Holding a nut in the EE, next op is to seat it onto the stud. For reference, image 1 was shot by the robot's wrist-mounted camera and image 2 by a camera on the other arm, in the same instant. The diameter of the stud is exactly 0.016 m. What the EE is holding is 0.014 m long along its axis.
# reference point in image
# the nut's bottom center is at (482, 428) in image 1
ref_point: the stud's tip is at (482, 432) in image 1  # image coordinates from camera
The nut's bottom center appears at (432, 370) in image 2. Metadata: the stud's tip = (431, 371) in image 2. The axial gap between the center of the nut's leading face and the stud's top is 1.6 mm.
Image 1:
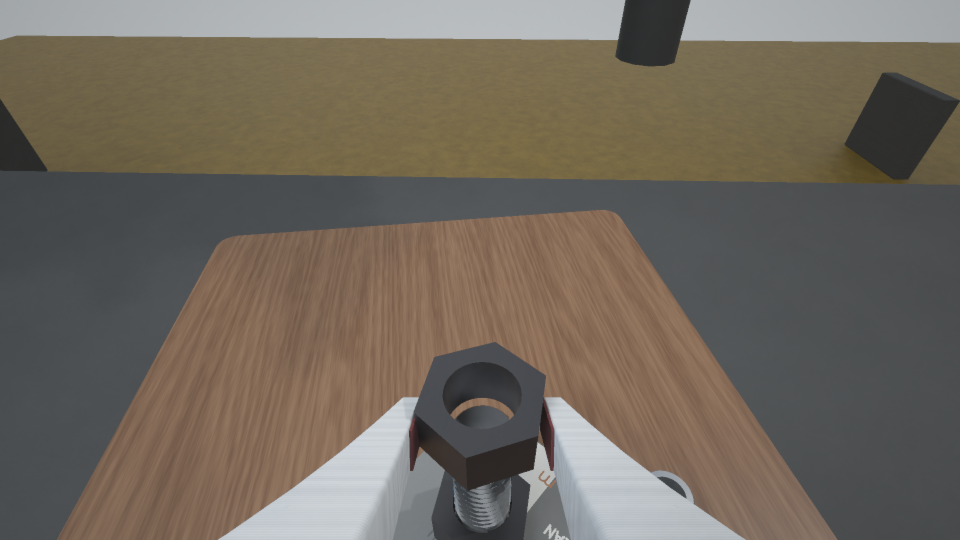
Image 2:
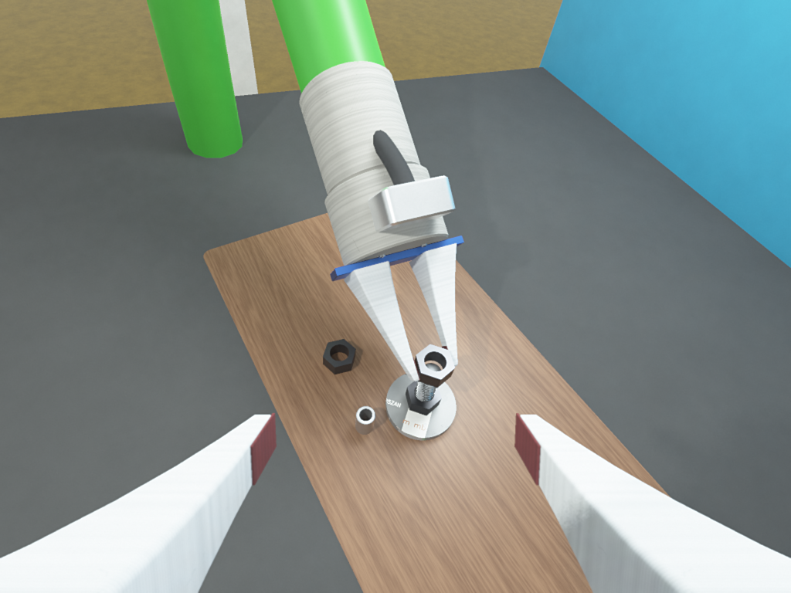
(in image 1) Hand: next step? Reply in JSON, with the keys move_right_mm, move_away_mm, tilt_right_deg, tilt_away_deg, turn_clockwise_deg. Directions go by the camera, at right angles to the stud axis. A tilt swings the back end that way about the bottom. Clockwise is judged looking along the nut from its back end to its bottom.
{"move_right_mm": 0.0, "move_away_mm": 0.0, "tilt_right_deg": 0, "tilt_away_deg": 0, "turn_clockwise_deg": 0}
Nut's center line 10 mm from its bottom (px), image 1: (482, 403)
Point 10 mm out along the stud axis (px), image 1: (482, 407)
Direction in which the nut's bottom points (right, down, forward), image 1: [0.00, 0.77, 0.64]
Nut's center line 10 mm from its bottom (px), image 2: (434, 363)
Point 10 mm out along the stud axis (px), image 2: (434, 364)
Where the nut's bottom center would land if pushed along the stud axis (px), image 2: (431, 371)
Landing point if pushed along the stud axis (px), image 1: (482, 432)
